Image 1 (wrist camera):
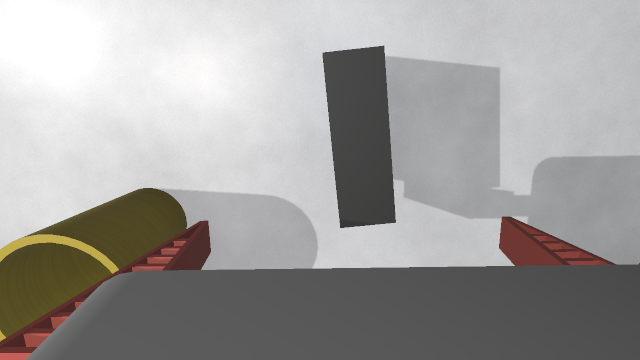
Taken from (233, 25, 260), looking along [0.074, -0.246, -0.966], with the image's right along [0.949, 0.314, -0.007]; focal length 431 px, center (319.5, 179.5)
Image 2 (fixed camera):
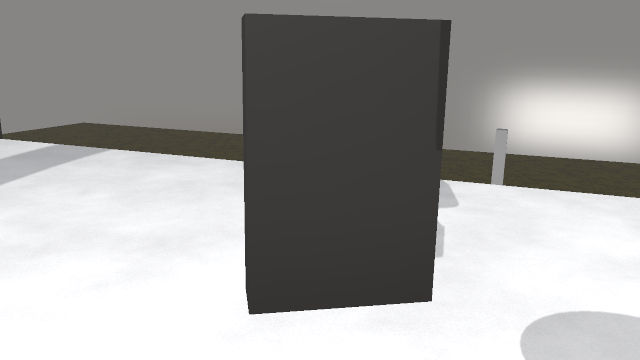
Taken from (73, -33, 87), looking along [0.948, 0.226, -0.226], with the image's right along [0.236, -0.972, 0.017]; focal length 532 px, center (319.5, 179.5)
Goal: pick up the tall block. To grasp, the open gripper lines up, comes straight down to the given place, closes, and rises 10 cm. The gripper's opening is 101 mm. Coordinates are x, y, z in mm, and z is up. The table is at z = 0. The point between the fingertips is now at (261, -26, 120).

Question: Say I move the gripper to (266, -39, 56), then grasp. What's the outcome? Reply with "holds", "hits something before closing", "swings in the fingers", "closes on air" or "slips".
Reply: closes on air

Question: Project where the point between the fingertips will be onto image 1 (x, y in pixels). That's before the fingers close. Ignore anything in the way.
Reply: (344, 213)
